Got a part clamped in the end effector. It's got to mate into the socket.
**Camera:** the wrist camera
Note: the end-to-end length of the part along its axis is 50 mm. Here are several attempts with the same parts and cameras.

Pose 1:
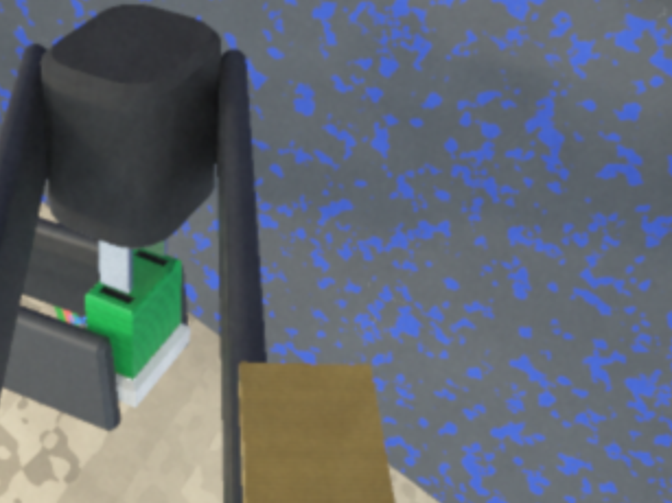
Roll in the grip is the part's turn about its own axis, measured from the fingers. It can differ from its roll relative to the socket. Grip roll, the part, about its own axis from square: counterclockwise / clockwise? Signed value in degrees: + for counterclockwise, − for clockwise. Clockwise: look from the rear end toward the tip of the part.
-29.1
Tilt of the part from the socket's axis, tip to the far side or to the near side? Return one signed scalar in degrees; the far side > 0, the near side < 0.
0.0
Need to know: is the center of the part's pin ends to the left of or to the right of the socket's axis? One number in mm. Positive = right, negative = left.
0
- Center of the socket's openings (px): (134, 276)
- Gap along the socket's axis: 2 mm

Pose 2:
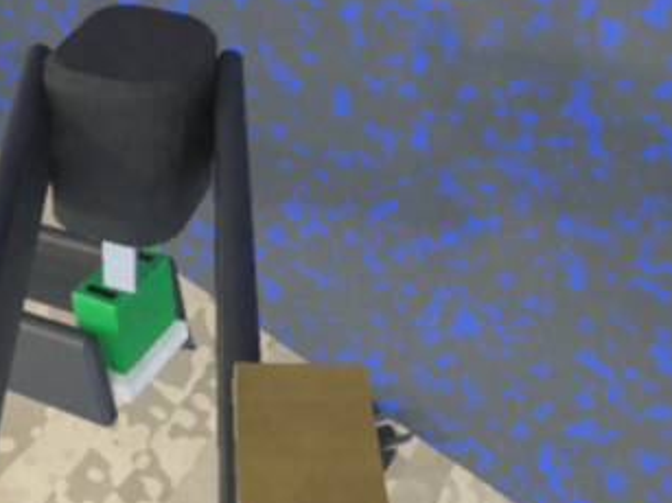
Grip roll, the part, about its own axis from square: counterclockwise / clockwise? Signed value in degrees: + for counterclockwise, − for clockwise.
-20.2
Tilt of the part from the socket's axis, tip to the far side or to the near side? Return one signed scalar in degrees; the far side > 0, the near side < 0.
2.3
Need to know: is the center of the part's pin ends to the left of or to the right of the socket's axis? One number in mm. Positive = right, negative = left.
3
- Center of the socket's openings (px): (120, 273)
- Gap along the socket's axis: 4 mm

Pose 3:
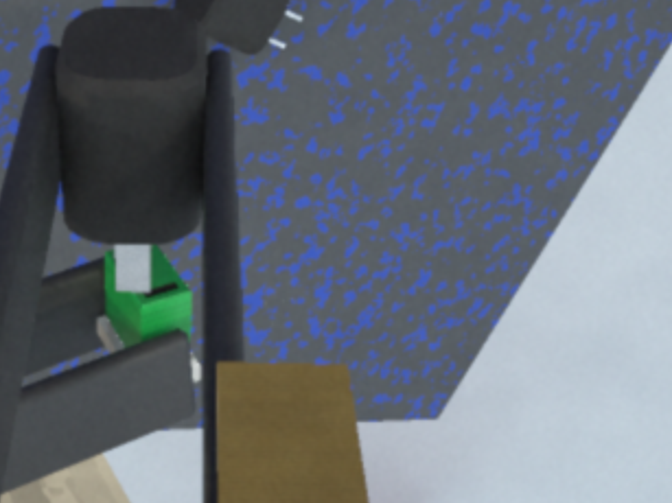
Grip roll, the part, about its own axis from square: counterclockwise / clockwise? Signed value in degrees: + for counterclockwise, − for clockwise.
0.0
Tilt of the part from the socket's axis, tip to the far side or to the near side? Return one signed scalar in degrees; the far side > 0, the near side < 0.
0.0
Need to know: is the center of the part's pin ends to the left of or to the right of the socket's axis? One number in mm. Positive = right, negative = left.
-2
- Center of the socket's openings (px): (147, 270)
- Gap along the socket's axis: 1 mm

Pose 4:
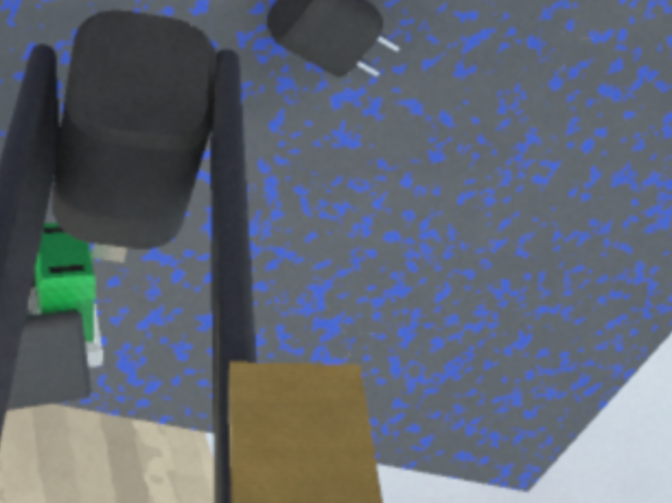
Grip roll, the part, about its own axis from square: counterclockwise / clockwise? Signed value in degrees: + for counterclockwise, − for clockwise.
-1.8
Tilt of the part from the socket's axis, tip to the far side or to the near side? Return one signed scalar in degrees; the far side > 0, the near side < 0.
19.6
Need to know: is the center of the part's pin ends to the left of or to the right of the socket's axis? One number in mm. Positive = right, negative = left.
9
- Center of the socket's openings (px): (63, 248)
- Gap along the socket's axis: 4 mm

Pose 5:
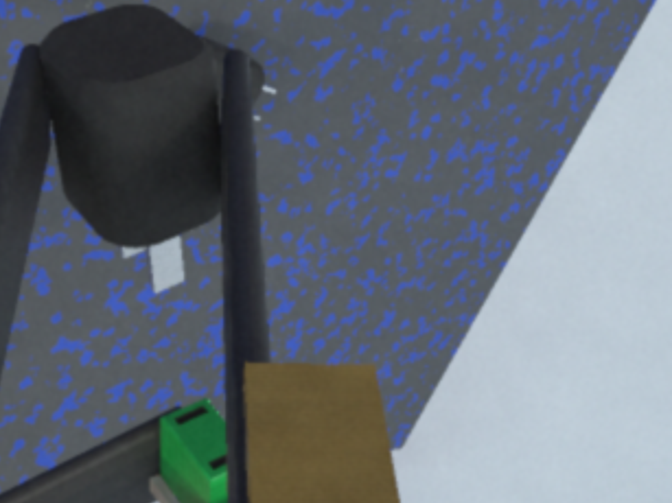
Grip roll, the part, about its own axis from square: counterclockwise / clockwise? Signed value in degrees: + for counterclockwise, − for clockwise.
30.5
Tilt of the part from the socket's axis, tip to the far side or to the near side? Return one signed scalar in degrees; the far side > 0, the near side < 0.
-0.6
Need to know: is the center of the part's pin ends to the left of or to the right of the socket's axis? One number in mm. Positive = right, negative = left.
-12
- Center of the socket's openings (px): (208, 436)
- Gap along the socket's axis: 28 mm

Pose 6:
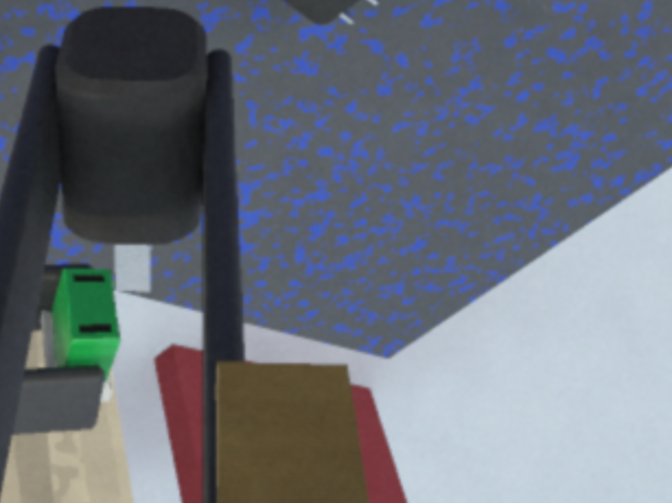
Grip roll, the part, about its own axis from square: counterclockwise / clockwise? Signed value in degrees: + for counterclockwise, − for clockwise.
0.0
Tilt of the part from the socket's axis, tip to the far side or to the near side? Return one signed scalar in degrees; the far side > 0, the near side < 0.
-10.6
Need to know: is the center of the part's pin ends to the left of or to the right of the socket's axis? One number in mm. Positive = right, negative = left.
6
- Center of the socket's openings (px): (92, 303)
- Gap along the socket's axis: 24 mm

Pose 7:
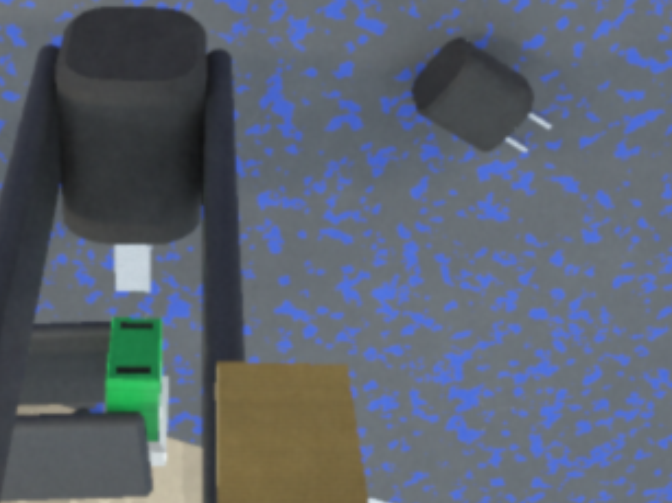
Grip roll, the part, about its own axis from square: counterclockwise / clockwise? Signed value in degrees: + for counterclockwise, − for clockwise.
0.0
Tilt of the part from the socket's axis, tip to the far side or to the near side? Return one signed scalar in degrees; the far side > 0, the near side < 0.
0.0
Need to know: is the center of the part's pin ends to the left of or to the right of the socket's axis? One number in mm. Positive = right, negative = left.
0
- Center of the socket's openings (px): (135, 347)
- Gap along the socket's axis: 21 mm

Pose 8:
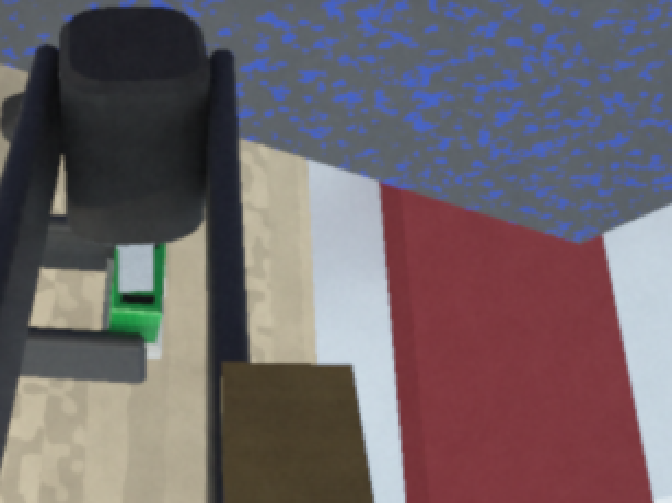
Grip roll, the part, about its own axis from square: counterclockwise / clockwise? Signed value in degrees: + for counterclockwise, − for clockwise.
6.2
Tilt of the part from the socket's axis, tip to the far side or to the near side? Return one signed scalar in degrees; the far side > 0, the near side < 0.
-25.8
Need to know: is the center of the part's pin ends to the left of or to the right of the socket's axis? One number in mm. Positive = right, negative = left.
-1
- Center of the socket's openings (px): (140, 270)
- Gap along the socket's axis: 15 mm
